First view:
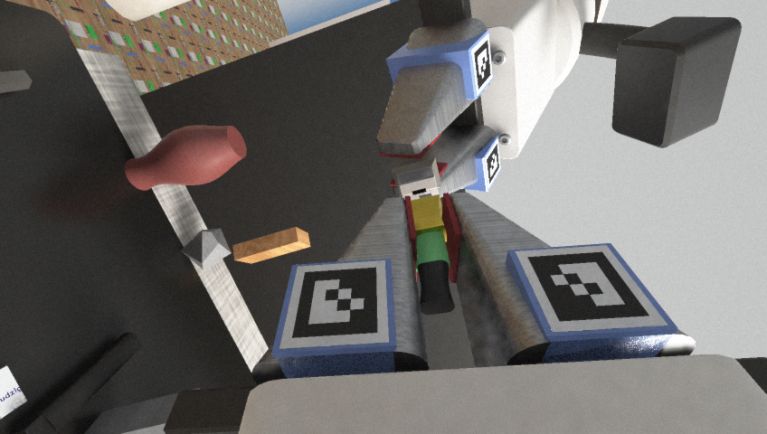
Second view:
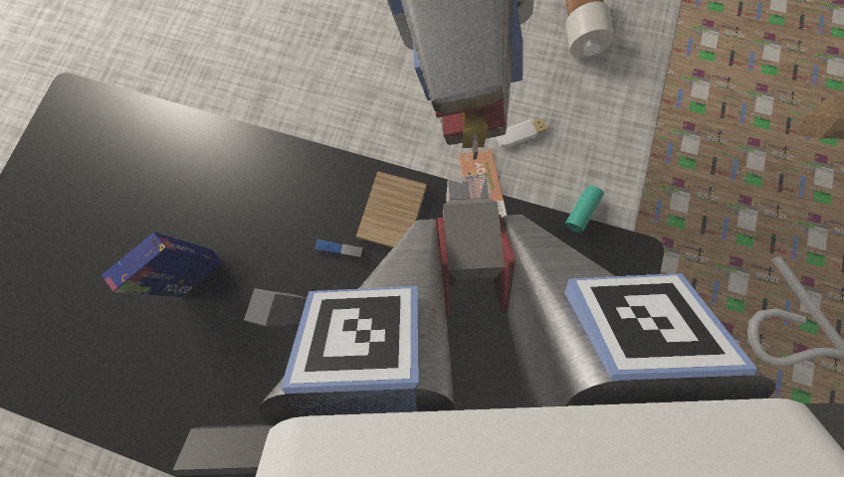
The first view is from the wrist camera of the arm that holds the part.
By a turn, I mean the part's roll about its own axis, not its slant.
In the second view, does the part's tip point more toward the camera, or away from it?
toward

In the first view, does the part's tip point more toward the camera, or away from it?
away

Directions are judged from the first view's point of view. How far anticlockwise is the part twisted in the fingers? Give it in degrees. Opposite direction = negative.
12.4
